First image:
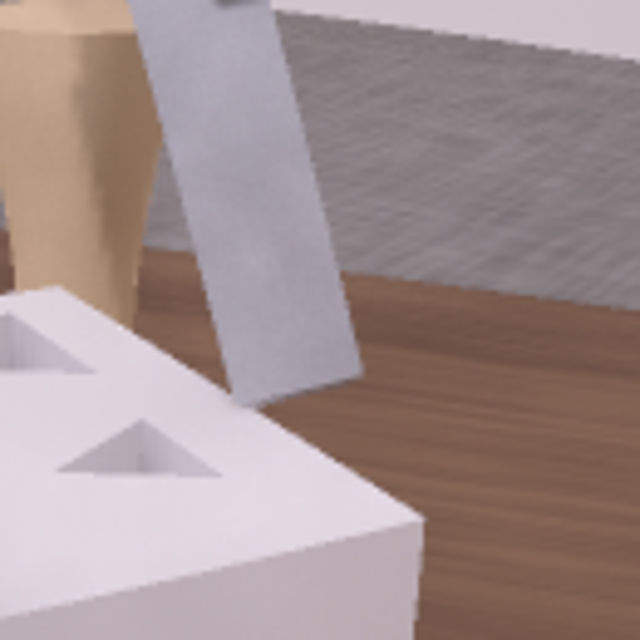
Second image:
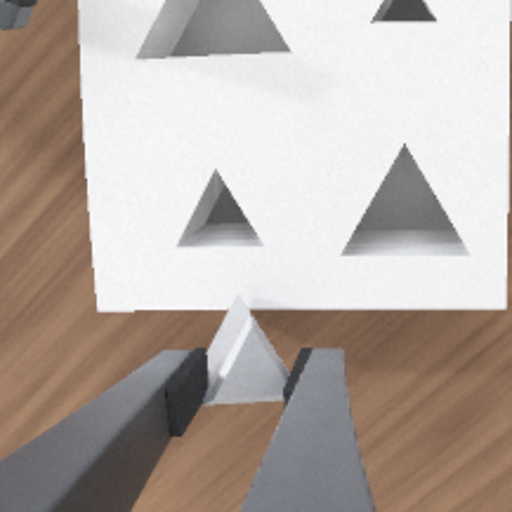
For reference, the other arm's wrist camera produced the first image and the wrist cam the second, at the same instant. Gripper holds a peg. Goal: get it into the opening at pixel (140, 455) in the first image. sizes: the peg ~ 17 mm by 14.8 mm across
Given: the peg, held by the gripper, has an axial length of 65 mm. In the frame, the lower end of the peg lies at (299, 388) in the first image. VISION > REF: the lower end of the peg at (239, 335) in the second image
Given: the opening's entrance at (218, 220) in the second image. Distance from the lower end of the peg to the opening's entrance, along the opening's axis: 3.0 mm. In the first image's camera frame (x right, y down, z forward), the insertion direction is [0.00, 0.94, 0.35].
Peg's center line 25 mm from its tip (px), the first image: (253, 206)
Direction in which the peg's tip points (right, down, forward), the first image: [0.27, 0.94, 0.21]
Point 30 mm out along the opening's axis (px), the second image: (185, 247)
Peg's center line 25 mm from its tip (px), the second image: (243, 346)
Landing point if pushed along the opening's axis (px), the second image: (242, 331)
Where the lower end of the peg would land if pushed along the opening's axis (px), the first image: (298, 409)
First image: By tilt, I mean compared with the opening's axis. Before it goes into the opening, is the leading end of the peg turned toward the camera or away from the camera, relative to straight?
toward
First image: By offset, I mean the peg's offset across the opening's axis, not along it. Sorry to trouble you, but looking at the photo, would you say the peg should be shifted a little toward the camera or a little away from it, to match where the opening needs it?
toward
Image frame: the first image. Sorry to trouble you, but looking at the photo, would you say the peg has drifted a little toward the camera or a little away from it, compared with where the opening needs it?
away
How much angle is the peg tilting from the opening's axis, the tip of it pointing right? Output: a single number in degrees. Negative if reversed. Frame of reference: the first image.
16
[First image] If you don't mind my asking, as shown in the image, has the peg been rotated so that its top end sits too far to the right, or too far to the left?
Its top end sits 16° too far to the left.
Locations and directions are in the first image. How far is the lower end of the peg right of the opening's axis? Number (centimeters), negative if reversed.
2.00
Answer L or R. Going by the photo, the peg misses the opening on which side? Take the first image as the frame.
R
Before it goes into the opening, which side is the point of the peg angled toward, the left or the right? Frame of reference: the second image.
It's angled toward the left.
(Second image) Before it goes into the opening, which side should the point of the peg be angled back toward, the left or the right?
It should be angled back toward the right.
